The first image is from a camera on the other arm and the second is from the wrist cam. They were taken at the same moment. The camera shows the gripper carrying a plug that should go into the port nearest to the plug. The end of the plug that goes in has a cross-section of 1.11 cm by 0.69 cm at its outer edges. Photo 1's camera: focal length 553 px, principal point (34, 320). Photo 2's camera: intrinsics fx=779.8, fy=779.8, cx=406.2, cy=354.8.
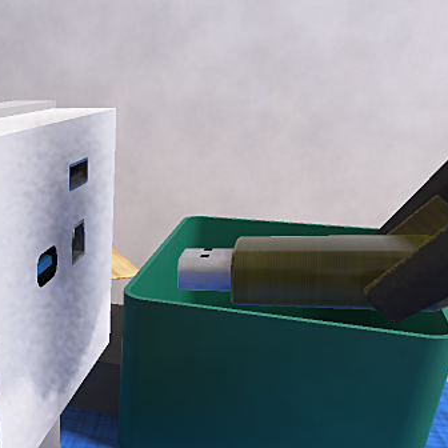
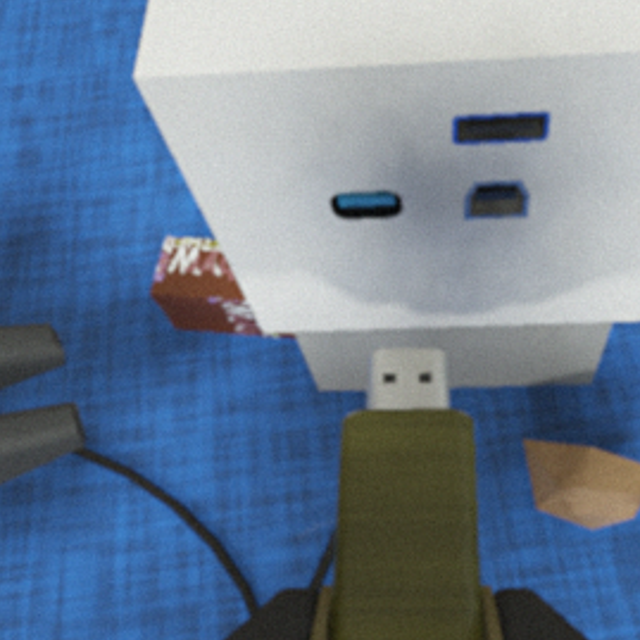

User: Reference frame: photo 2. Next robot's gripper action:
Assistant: Swing the plug's back end 5° farther from the camera, pivoting on its leading end. Shift the plug 7 mm left and 1 mm farther from the camera. Then slide it straight in.

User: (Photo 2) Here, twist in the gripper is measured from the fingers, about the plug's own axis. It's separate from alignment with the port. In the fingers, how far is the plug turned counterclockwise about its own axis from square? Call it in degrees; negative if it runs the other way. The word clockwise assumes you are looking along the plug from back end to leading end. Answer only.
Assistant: 3

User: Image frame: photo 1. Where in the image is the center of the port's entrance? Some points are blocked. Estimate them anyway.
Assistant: (47, 266)

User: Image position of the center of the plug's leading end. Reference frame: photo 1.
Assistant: (181, 268)

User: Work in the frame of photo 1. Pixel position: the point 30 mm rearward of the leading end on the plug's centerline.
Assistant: (345, 270)

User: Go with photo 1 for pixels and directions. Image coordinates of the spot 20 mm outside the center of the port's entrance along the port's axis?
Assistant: (138, 276)

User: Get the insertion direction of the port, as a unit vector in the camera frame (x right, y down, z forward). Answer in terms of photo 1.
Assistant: [-0.92, -0.14, 0.37]

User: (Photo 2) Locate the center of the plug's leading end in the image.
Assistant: (408, 360)

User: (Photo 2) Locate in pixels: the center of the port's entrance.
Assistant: (366, 205)

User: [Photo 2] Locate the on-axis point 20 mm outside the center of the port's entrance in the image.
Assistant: (363, 315)

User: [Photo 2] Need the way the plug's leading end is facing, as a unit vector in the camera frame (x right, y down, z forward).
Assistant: [0.01, -0.86, 0.52]

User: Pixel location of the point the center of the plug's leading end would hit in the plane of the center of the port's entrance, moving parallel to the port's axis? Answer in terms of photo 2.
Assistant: (408, 203)

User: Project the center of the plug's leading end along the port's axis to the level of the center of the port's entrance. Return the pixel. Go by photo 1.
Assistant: (58, 256)

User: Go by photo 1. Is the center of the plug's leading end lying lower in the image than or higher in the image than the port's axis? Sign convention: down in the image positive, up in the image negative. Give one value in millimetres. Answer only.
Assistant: -2

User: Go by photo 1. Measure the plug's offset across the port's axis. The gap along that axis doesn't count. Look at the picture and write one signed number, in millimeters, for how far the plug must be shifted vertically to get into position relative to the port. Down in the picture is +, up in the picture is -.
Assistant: +2 mm
